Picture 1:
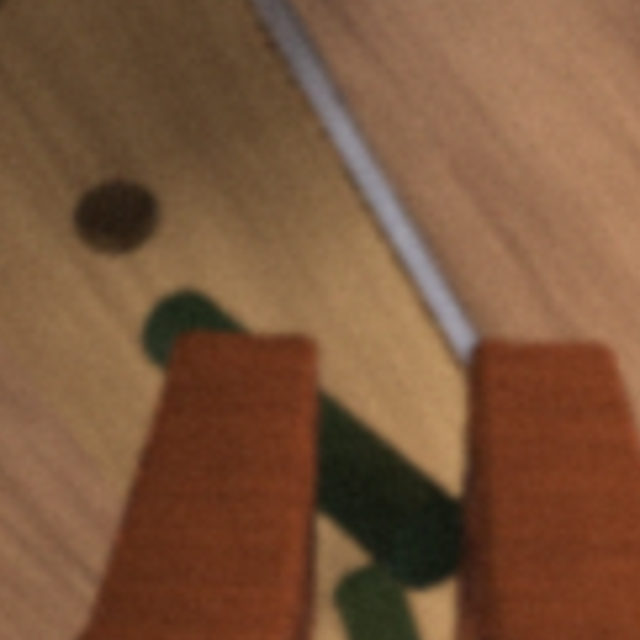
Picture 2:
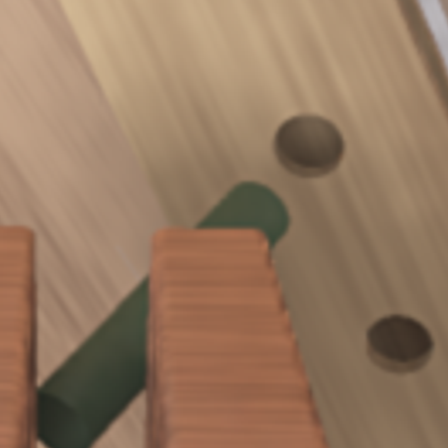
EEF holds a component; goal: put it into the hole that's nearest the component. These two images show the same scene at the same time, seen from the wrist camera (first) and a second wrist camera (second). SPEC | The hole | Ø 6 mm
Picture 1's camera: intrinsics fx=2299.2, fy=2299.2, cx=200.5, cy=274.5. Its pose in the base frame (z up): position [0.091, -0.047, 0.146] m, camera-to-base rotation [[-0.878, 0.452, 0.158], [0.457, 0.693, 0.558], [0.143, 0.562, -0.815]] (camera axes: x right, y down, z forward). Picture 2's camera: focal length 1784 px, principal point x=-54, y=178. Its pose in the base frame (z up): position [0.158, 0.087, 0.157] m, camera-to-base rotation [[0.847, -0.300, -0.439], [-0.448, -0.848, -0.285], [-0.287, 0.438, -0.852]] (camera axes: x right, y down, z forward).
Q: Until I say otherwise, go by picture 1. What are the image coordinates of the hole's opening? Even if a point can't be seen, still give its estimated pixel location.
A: x=116, y=218
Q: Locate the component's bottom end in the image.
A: x=179, y=329
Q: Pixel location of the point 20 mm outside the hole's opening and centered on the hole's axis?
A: x=154, y=400
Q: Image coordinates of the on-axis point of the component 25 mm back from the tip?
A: x=395, y=512
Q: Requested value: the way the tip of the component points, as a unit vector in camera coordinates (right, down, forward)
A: [-0.47, -0.37, 0.80]
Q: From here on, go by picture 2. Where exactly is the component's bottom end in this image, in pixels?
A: x=258, y=211
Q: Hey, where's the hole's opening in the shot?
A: x=308, y=146
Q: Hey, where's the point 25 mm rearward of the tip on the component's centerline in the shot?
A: x=86, y=394
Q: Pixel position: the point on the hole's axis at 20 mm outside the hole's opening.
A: x=278, y=259
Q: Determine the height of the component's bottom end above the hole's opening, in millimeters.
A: 13 mm
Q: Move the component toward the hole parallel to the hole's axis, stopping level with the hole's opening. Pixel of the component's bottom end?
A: x=279, y=141
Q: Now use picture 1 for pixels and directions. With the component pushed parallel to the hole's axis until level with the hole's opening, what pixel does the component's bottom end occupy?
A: x=153, y=216
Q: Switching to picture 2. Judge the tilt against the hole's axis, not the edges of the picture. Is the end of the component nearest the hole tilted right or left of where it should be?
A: right
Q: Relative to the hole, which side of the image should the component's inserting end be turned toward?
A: Left
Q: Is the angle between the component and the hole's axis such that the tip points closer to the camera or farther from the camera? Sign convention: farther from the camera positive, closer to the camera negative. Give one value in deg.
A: -12
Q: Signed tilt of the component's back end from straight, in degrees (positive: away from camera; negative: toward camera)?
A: +12°
